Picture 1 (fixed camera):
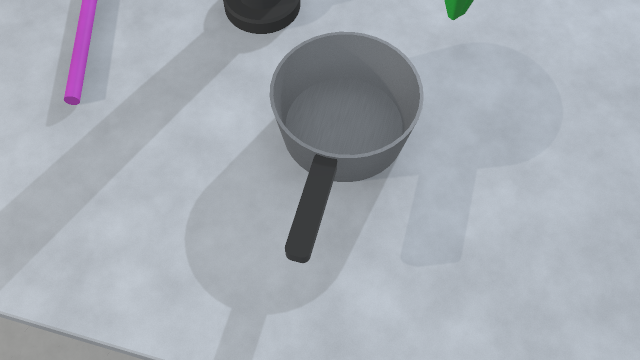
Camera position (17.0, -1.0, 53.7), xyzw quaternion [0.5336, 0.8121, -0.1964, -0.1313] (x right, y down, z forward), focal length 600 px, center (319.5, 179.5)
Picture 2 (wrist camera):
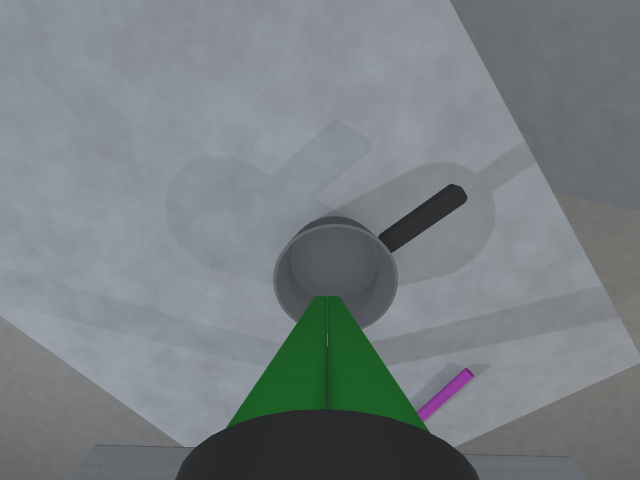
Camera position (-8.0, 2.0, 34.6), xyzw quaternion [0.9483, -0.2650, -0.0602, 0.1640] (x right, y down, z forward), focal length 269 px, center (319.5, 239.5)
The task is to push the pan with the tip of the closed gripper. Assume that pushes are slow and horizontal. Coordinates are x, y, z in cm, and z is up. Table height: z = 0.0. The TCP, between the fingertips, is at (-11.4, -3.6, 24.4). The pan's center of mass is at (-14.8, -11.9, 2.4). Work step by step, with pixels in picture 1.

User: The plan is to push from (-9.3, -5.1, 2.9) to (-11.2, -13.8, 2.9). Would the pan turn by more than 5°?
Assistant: Center of mass: (343, 119)
Path: (388, 185) to (311, 138)
Looking along the push, its line passes 4.0 cm left of the center of mass.
Pushing on the left turns it clockwise.
Answer: Yes.
